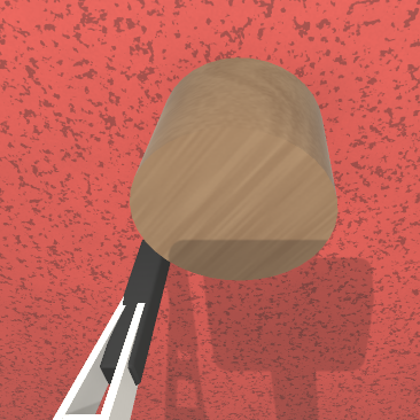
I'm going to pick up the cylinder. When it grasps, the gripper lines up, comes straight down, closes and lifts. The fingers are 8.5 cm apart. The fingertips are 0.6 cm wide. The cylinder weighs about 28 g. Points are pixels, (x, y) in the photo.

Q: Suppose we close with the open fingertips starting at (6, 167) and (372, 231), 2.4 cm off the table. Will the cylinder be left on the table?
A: No.
